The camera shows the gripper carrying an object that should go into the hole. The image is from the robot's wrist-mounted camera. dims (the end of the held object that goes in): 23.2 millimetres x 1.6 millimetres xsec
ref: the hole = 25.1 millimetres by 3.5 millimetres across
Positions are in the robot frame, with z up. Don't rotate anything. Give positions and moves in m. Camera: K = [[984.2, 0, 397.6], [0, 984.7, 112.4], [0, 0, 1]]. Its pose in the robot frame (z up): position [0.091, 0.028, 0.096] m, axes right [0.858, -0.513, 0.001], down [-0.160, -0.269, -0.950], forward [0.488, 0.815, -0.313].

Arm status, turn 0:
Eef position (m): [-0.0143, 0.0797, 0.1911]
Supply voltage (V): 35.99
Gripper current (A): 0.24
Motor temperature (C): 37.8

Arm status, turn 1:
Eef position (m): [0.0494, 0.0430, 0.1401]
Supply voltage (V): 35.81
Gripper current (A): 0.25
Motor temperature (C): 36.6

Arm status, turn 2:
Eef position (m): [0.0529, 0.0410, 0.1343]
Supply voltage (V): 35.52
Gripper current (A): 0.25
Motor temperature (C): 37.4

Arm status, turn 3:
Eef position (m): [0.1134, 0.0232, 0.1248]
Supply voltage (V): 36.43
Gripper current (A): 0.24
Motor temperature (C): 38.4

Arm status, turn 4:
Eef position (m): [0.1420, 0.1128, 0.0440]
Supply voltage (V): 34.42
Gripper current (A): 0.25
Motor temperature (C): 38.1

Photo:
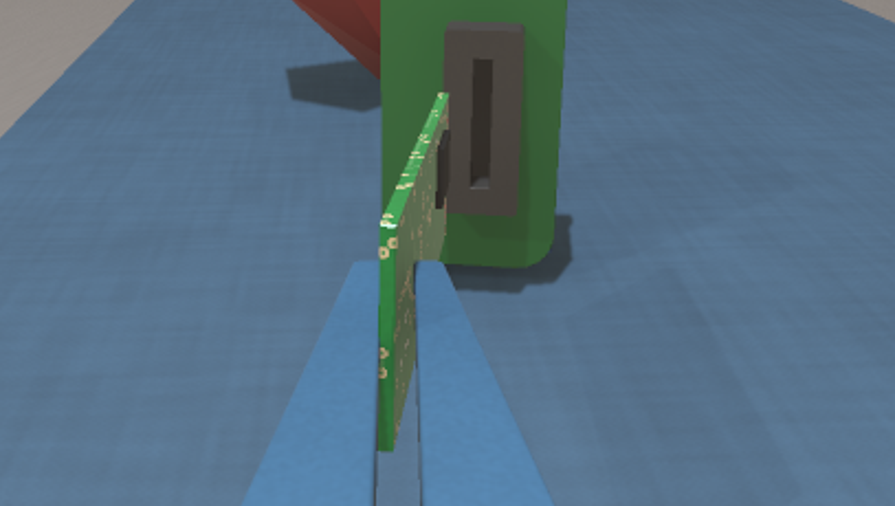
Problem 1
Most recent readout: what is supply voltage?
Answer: 34.42 V
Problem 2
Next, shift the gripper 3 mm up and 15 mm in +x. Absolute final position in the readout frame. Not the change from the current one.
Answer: [0.1570, 0.1128, 0.0470]
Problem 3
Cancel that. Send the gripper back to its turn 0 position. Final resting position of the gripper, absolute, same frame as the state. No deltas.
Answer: [-0.0143, 0.0797, 0.1911]
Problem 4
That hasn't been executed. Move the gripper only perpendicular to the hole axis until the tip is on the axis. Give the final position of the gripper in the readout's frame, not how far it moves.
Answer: [0.1461, 0.1096, 0.0425]
